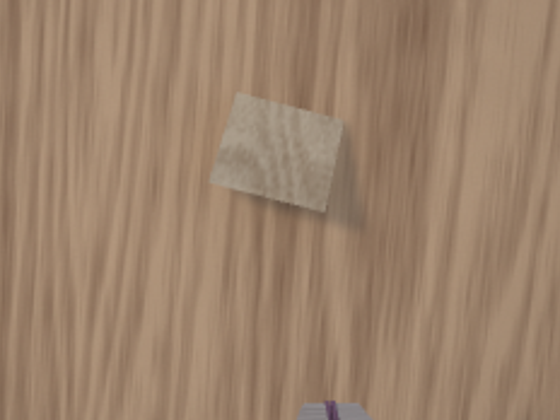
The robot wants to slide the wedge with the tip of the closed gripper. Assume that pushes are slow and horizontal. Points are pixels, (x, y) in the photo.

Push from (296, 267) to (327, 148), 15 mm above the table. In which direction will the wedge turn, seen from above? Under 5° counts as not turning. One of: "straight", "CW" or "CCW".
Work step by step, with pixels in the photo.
In the photo, it goes mostly up.
The center of mass is at (276, 162).
The push's line passes right of the center of mass.
Pushing up, right of the center of mass, turns it counterclockwise.
Answer: CCW
